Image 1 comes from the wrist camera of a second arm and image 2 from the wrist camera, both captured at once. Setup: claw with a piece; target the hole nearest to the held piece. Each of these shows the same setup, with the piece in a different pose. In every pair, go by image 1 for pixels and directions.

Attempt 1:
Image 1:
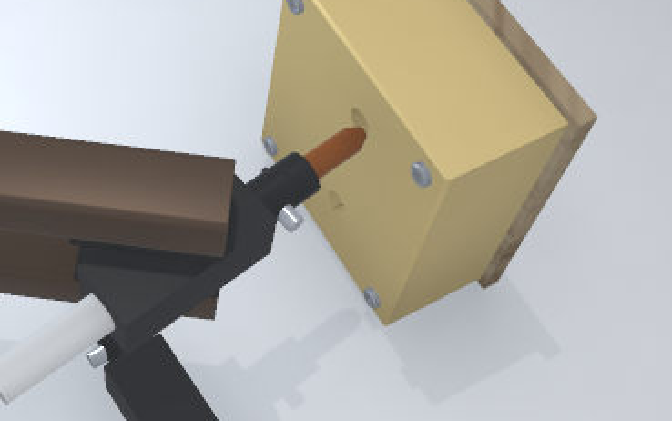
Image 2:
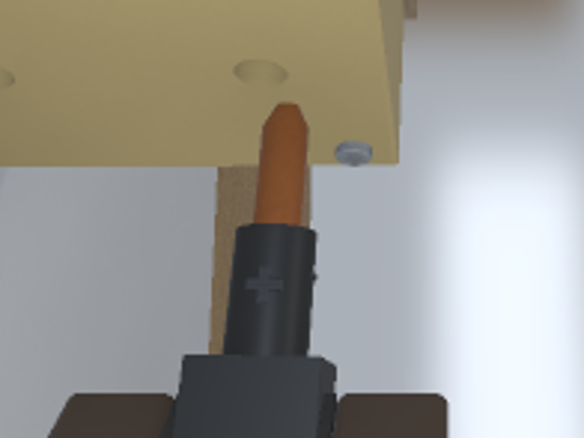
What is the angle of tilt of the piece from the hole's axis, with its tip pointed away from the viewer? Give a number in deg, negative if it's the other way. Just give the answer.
4
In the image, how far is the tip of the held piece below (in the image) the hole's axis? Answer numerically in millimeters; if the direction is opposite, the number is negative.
2.0
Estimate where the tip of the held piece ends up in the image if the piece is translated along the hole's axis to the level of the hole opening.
(372, 128)

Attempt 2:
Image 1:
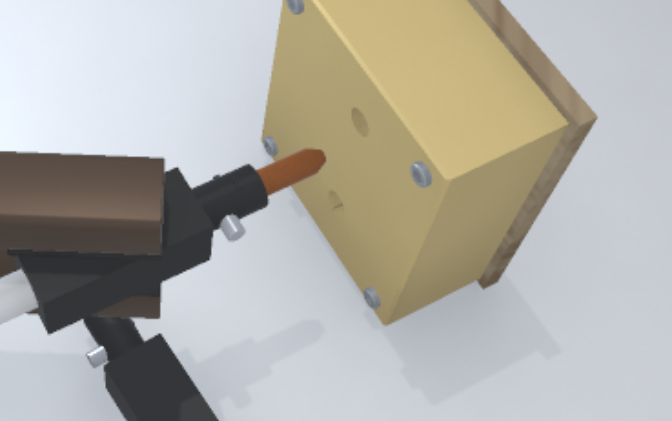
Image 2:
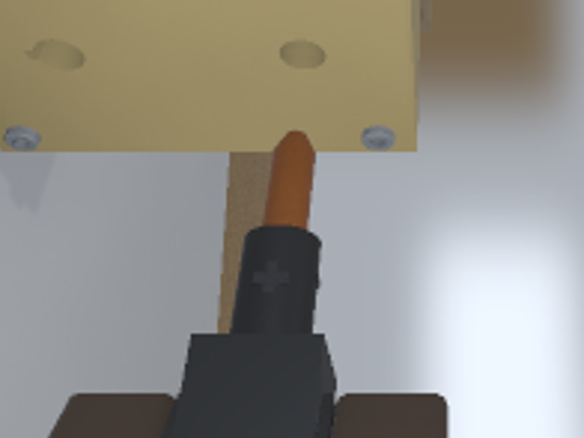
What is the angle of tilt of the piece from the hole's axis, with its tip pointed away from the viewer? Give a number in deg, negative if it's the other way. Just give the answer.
0
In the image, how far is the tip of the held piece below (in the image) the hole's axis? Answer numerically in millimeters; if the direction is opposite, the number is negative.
2.9
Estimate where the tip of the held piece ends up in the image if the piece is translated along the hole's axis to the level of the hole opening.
(368, 135)

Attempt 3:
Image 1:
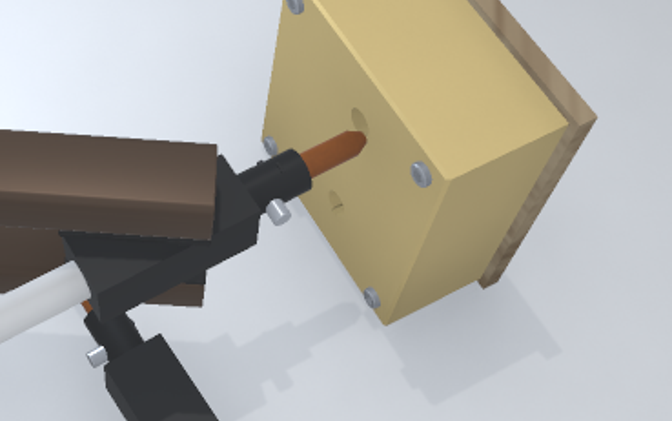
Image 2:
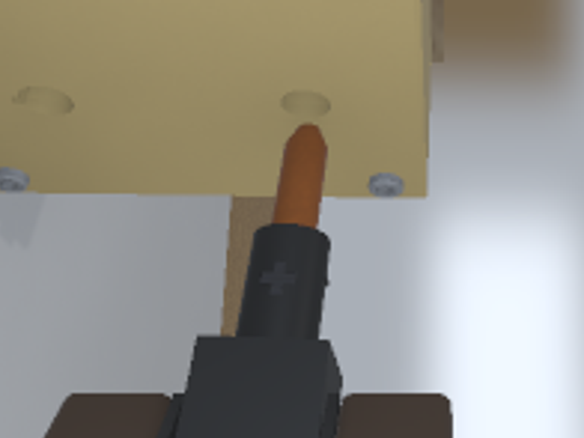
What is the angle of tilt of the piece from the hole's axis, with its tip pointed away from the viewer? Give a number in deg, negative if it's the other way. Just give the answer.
0
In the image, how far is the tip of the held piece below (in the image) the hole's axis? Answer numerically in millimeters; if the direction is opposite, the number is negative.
2.9
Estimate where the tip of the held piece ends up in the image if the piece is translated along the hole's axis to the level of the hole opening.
(369, 134)

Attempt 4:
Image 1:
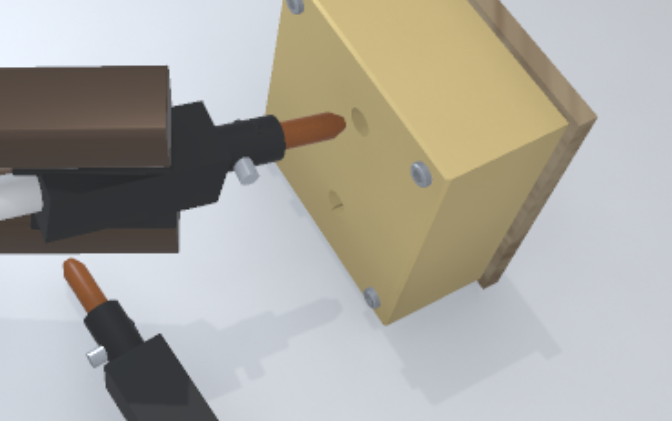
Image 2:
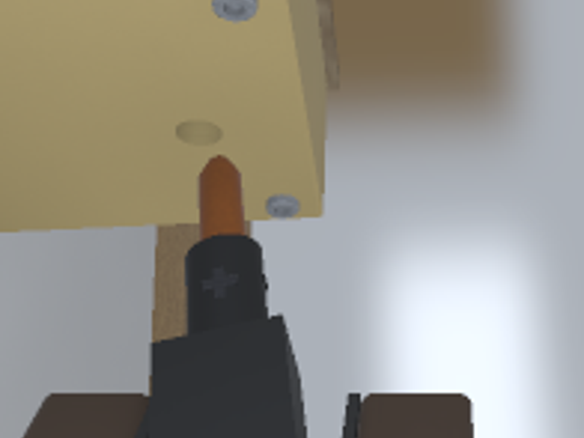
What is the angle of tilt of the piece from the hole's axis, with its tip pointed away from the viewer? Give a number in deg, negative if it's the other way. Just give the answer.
5
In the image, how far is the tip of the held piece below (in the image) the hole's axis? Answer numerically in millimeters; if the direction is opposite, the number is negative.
-1.3
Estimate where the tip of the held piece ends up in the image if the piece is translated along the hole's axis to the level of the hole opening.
(362, 113)

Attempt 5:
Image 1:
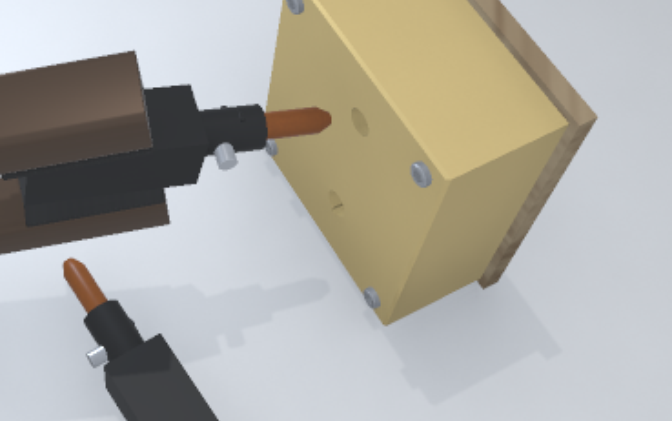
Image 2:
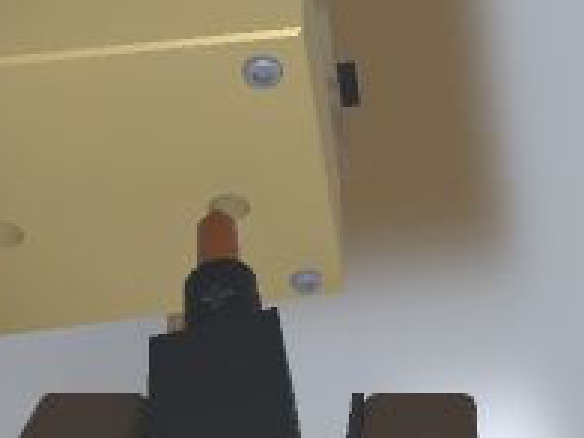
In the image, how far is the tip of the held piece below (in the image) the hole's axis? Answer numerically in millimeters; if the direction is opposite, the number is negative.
-3.0
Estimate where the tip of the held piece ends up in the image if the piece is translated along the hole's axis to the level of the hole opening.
(348, 110)

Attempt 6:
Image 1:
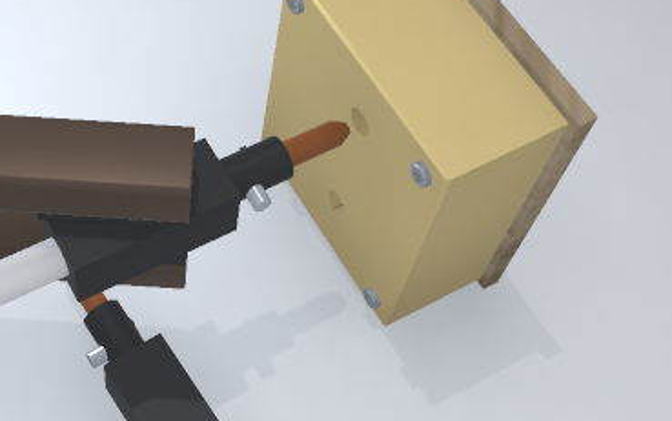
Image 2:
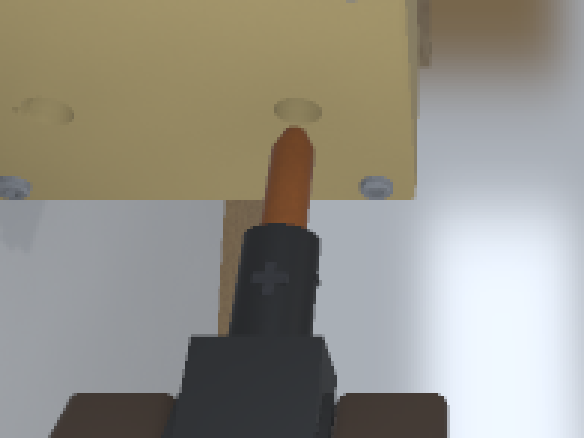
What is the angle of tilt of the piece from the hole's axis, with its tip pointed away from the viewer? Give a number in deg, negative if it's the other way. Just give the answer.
0
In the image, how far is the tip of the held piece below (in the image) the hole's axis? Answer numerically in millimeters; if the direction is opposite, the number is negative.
0.0
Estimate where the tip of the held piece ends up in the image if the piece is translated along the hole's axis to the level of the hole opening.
(359, 122)
